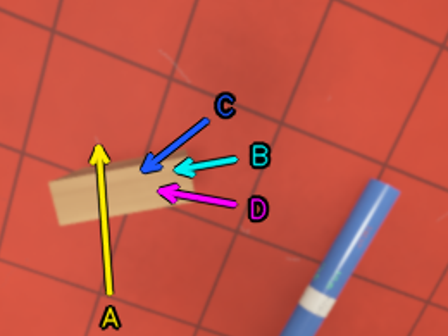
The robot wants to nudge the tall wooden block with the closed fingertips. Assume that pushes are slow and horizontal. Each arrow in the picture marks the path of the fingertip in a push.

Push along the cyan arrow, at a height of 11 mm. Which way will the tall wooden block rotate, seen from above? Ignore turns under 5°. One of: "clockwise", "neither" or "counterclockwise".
neither
